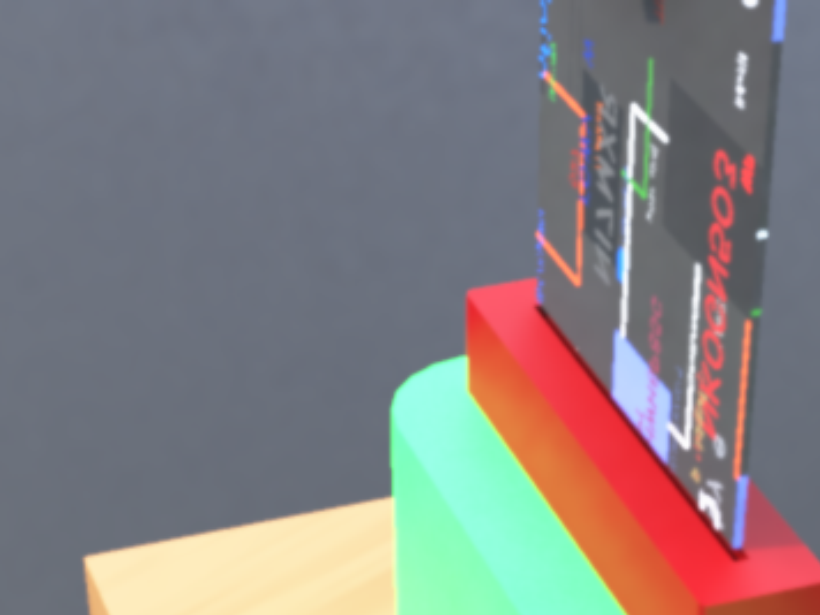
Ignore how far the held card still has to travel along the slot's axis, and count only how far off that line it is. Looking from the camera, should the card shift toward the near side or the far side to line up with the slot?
Near side
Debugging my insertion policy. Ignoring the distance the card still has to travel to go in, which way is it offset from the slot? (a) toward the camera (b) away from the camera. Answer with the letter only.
b
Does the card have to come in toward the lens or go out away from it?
in
